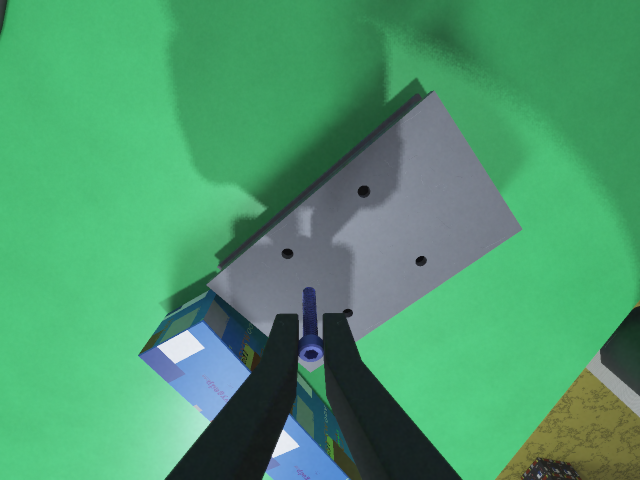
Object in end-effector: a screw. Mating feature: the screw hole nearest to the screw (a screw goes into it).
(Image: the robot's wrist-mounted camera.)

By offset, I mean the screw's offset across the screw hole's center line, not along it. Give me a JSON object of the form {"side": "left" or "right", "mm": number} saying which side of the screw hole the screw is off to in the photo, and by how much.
{"side": "right", "mm": 11.9}
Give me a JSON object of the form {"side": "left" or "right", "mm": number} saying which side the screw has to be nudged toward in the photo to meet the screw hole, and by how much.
{"side": "left", "mm": 11.9}
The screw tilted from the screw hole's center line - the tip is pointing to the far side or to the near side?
near side
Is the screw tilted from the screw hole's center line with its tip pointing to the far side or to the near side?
near side
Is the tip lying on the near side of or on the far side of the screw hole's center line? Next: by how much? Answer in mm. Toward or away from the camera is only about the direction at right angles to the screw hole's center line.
far side, 5.0 mm
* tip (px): [309, 291]
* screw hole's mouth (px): [287, 253]
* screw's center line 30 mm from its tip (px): [310, 344]
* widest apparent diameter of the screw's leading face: 13 px
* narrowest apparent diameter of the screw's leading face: 10 px
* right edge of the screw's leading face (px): [315, 291]
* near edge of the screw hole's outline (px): [287, 248]
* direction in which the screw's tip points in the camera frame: [-0.05, -0.48, 0.87]
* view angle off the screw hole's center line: 26°
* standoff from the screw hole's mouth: 27.1 mm
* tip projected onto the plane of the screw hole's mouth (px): [309, 263]
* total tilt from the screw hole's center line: 7°
